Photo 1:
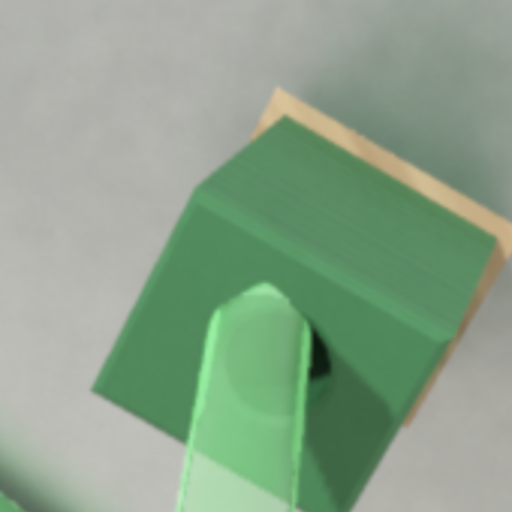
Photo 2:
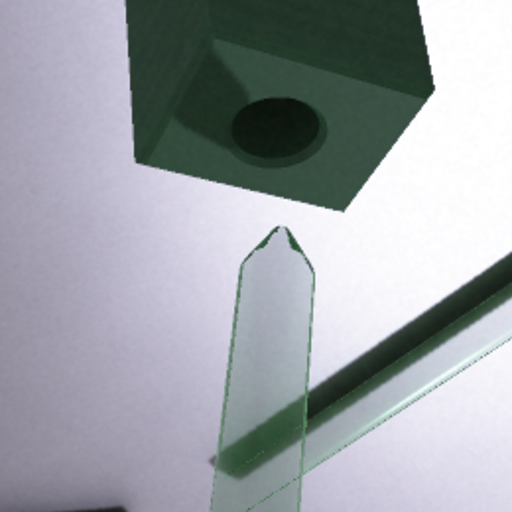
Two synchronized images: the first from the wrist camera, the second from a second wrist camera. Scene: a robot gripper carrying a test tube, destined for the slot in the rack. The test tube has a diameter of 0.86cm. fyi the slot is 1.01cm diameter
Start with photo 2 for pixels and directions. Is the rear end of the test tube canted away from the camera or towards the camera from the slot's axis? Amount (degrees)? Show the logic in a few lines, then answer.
If it were straight, the test tube would be seen about 52° from end-on
It's seen about 39° from end-on
Its rear end leans 52 - 39 = 13° towards the camera, so its tip points away from the camera
Answer: towards, 13°
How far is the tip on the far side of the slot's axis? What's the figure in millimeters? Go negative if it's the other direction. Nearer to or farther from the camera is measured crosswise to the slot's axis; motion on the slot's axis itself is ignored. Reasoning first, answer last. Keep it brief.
Photo 2: tip at (281,232), slot at (276,133)
Photo 1: tip at (265,294), slot at (276,367)
Let g be the gap along the axis, d the offset away from photo 2's camera, and s the offset to the right in photo 2
s ≈ -0.8 mm
In photo 2 it looks 11.2 mm out along the axis: 0.75 g + 0.67 d = 11.2
In photo 1 it looks -4.6 mm out along the axis: 0.35 g - 0.76 d + 0.55 s = -4.6
Solving: g = 7.1 mm, d = 8.8 mm
Answer: 8.8
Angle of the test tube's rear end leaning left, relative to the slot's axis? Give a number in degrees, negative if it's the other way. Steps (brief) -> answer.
Tip at (281,232)
30 mm back along its center line: (263,418)
If it were straight, that would be at (308,457)
The difference has a component of 38.6 px left
At about 9.65 px/mm, that's 38.6 / 9.65 = 4.0 mm
Its rear end leans asin(4.0 / 30) = 8° that way, so its tip points right
Answer: 8
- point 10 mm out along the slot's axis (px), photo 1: (252,399)
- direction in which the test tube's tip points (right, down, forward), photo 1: [0.01, -0.54, 0.84]
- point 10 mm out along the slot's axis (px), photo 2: (284,203)
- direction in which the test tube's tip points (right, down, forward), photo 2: [0.01, -0.74, 0.67]
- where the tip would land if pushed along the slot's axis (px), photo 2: (275,185)
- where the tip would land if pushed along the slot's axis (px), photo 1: (281,274)
